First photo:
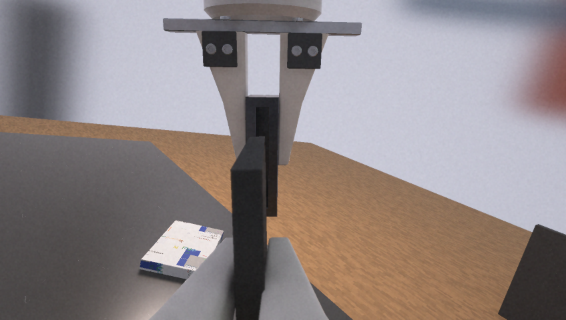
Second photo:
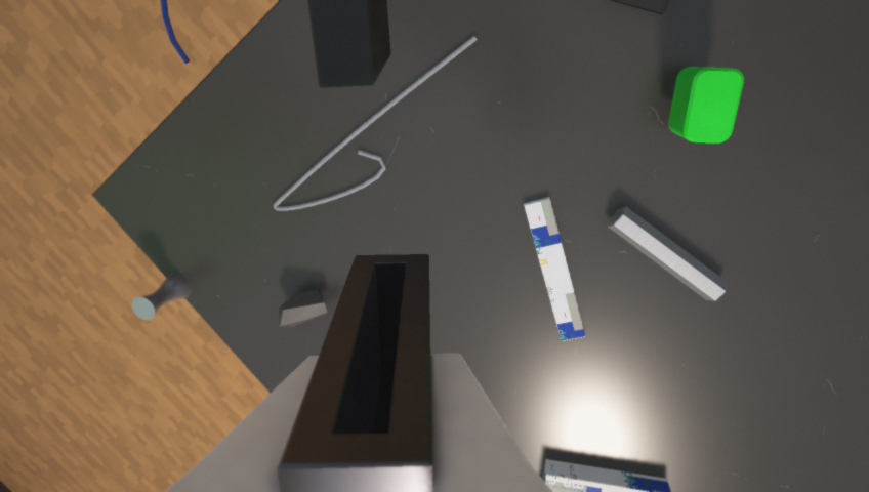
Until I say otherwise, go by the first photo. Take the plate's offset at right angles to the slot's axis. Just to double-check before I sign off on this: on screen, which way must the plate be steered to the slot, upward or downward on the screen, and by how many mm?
Upward, 9 mm
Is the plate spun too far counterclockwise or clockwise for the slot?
Counterclockwise
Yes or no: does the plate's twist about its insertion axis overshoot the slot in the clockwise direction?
No
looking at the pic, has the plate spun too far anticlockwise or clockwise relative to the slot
anticlockwise
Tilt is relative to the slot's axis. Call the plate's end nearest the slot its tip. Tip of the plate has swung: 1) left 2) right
1
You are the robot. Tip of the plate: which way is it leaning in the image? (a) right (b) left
b
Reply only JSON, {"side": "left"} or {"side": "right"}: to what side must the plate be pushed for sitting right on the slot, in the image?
{"side": "left"}
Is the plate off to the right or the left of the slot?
It's off to the right.
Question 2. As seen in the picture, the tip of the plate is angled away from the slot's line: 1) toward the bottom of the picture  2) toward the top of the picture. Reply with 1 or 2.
1
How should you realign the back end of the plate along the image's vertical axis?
Tilt it down
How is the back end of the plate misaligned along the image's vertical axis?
Tilted up
